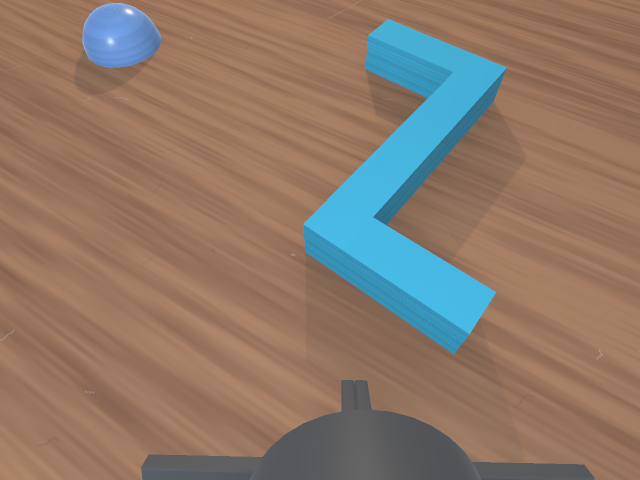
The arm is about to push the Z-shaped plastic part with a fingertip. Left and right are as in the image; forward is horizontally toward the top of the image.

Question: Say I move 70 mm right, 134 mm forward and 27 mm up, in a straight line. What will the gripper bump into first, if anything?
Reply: The Z-shaped plastic part
